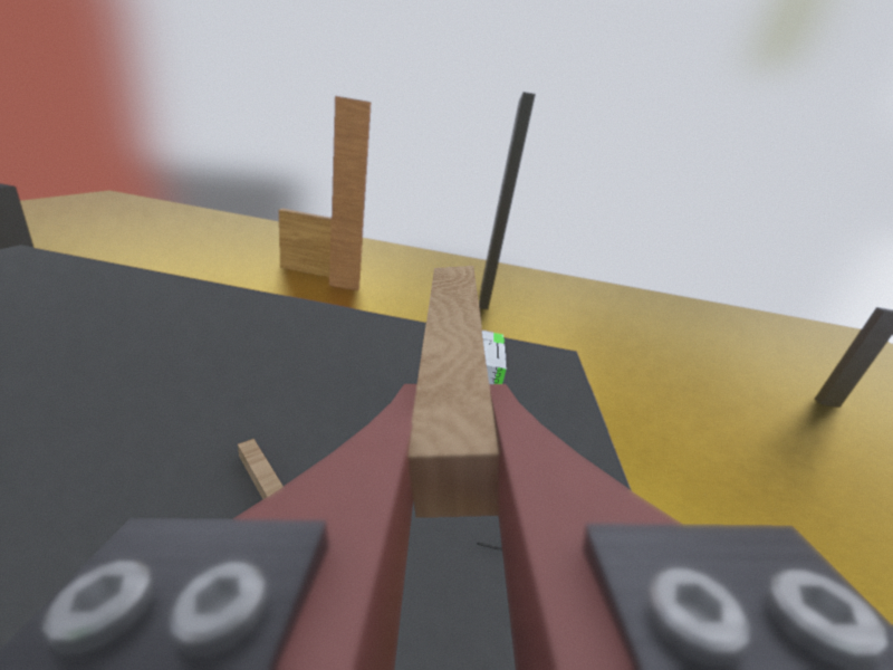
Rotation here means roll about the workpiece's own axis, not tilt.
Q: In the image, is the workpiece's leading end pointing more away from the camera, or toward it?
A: away
